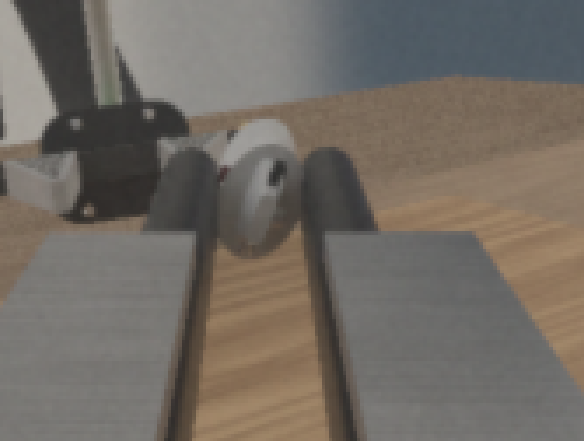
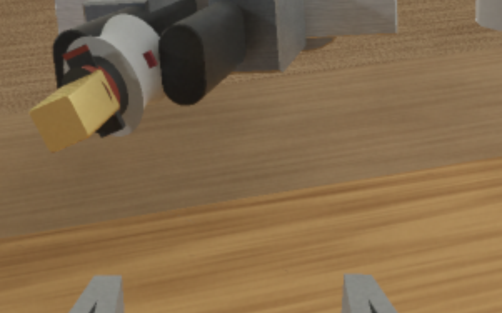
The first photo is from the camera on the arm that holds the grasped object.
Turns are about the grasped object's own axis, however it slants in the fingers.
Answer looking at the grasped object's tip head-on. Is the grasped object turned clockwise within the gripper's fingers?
no
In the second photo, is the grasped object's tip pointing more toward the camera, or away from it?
toward
